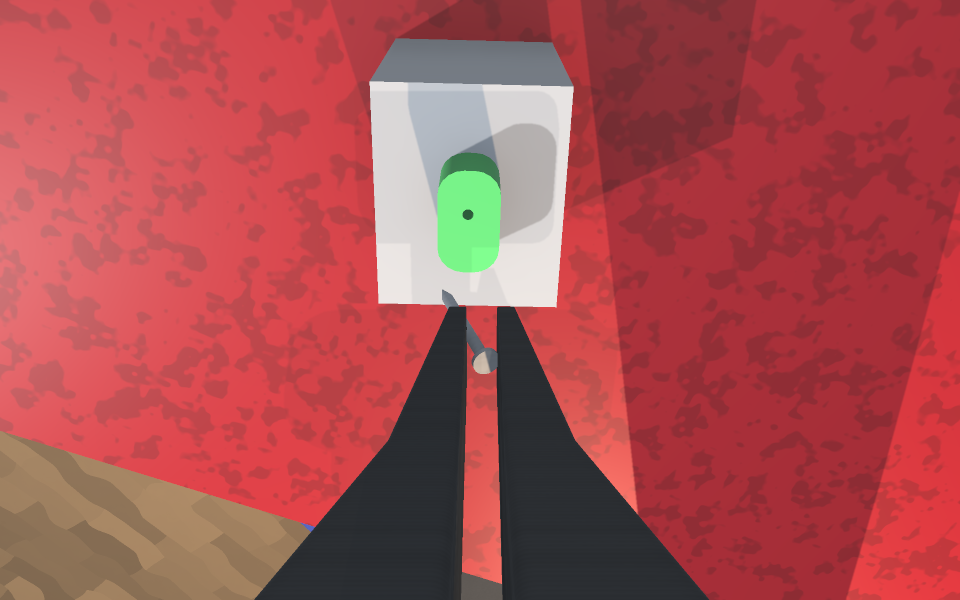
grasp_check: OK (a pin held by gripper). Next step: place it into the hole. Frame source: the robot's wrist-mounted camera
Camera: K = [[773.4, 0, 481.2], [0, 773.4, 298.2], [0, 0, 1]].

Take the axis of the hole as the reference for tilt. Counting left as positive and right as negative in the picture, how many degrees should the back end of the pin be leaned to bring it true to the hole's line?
19.6°
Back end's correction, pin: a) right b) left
b
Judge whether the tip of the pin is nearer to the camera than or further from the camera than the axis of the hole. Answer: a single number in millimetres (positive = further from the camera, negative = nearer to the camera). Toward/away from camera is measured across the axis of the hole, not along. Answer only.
3.2
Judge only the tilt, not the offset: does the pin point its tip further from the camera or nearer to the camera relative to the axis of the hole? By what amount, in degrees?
2.1 degrees nearer
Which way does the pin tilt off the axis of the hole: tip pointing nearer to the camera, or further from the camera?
nearer
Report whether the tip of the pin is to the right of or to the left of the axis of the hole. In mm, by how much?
4.4 mm left
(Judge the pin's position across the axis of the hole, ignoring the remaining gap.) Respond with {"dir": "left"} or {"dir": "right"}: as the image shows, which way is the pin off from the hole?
{"dir": "left"}
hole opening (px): (468, 214)
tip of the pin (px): (442, 290)
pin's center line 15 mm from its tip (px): (465, 328)
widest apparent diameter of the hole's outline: 11 px
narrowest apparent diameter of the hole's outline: 10 px
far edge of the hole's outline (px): (467, 219)
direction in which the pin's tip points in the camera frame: [-0.33, -0.49, 0.81]
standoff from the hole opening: 35.3 mm
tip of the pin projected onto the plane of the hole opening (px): (449, 225)
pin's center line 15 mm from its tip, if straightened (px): (439, 326)
